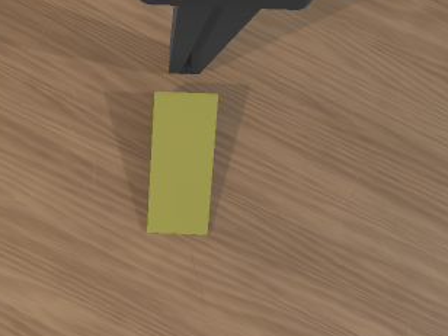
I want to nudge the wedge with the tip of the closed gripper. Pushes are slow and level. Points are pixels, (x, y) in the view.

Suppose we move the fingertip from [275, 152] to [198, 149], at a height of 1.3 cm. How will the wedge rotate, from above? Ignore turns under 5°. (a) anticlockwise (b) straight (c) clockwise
b
